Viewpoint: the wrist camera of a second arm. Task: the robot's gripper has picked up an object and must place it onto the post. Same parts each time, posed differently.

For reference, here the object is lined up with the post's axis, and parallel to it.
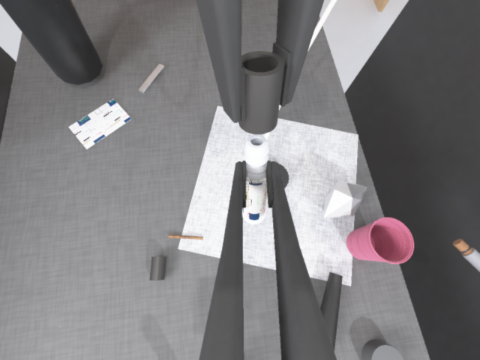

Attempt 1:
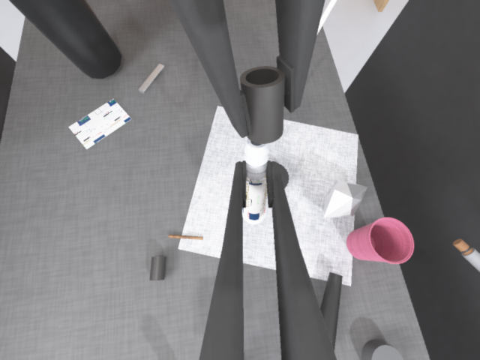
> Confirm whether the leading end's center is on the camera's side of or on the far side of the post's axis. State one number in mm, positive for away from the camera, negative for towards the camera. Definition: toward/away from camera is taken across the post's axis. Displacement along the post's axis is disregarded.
+1
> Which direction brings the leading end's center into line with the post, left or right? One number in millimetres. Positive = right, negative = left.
-4
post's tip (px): [256, 141]
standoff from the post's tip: 6 mm
